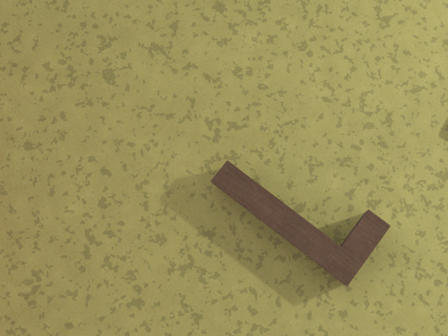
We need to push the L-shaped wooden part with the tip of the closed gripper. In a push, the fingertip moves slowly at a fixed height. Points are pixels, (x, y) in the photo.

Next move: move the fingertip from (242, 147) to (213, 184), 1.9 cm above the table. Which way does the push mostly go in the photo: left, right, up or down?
down

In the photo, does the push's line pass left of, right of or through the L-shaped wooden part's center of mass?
Left of it

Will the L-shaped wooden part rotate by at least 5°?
Yes
